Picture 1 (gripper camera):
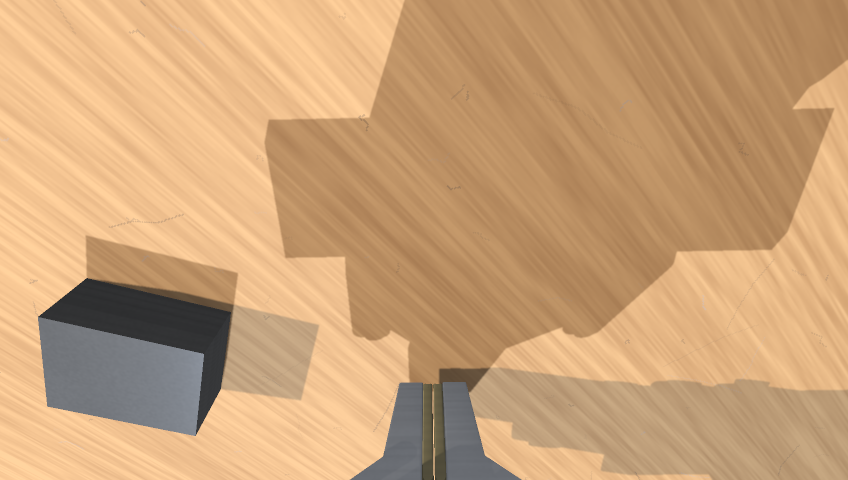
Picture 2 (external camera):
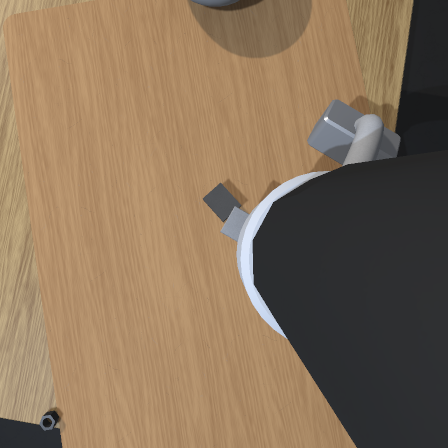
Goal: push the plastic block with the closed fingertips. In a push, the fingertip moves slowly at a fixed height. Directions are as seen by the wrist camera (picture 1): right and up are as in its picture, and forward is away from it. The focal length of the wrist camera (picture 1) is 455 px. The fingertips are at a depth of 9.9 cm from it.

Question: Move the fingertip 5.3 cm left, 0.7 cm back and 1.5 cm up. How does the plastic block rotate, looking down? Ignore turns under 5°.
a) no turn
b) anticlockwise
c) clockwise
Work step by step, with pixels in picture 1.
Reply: The push goes from [433, 405] to [170, 345].
In picture 1, it goes mostly left.
The center of mass is at [141, 357].
The push's line passes above the center of mass.
Pushing left, above the center of mass, turns it counterclockwise.
Answer: b
